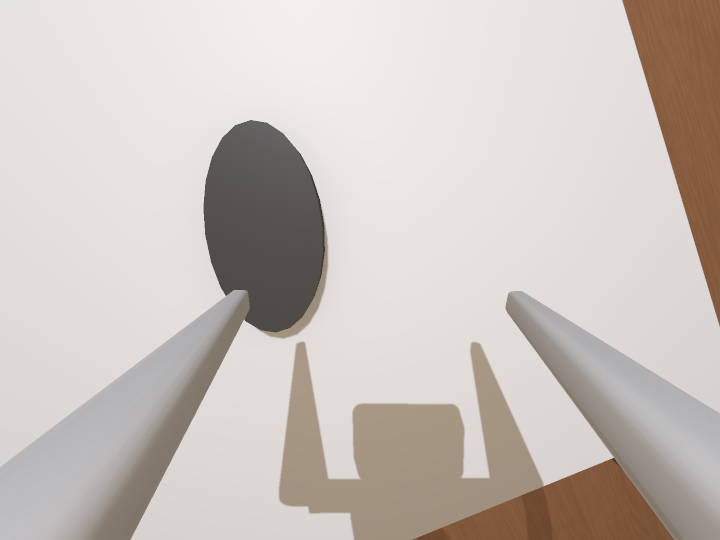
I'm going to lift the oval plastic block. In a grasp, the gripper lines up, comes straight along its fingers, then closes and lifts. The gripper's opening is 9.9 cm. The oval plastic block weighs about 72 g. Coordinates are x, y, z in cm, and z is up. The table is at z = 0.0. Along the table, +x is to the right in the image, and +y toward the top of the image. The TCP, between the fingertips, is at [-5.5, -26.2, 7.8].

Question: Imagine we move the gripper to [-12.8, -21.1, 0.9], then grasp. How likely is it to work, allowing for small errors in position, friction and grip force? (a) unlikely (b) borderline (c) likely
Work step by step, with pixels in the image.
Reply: Open fingertips: [146, 179] and [328, 180]
Their height above the table: 0.9 cm
Way in: clear.
The fingers overlap it by 0.6 cm from their tips.
Width at the pads: 5.6 cm
Once gripped, the pads press on it about 20° from head-on.
Weight: about 72 g
Center of mass: [266, 230]
The pads can hold that.
Answer: c
